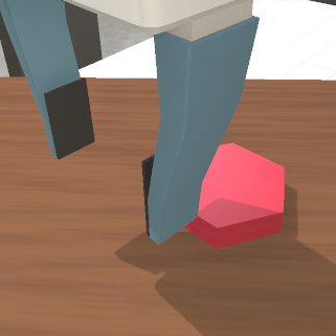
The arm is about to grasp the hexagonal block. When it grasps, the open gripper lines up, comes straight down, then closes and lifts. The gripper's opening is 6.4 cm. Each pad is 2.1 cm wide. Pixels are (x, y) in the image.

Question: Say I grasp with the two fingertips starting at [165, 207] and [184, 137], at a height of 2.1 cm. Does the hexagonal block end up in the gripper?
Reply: No.
